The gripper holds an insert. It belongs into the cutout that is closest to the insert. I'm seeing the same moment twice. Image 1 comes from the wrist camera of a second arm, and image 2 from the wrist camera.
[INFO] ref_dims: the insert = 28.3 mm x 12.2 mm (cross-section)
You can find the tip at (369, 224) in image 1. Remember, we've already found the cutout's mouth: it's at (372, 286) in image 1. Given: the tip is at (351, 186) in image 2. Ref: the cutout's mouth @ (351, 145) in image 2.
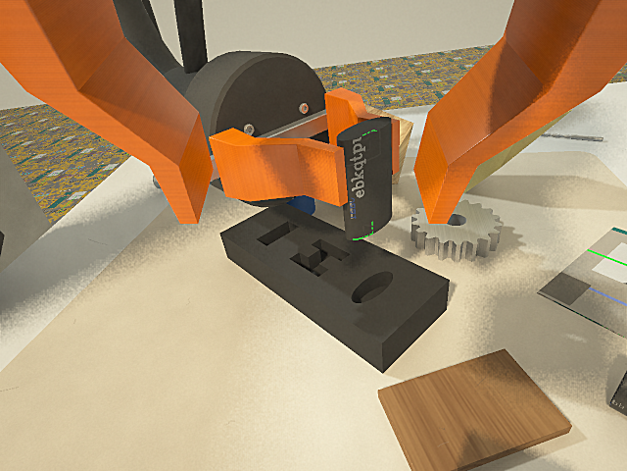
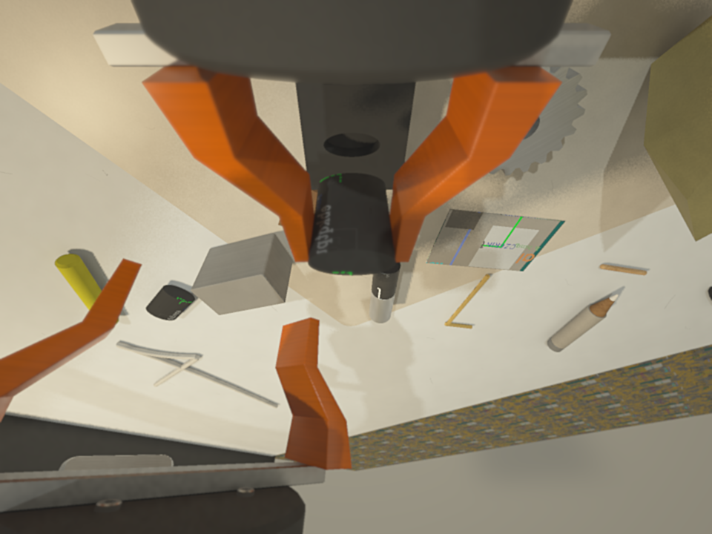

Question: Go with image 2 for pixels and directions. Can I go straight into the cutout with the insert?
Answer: Yes. It's lined up and straight, so push it straight in.
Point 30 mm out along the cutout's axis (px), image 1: (370, 237)
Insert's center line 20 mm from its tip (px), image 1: (367, 185)
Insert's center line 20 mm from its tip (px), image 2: (351, 215)
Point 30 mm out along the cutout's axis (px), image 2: (351, 177)
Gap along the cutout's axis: 37.1 mm
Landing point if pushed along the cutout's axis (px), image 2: (351, 145)
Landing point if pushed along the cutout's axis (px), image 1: (372, 286)
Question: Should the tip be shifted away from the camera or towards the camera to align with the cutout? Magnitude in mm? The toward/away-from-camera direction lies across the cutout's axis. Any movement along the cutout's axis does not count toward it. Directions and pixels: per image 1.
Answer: 0.0 mm
